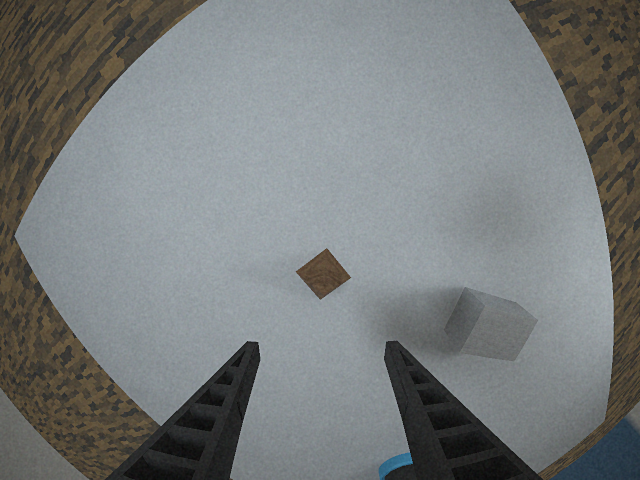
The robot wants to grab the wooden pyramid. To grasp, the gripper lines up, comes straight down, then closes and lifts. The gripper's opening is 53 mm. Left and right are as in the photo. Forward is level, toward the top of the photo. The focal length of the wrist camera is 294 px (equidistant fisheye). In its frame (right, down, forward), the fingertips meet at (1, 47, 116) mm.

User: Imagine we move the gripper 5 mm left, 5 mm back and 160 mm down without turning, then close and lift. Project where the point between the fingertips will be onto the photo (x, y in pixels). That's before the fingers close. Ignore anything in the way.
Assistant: (315, 252)

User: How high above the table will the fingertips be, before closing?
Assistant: 6 mm

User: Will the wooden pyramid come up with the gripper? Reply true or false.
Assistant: false

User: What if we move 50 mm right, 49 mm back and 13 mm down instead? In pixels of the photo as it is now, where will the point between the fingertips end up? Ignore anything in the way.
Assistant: (411, 403)

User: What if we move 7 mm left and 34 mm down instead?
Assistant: (308, 313)

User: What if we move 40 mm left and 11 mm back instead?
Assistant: (232, 367)

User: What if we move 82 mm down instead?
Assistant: (321, 279)
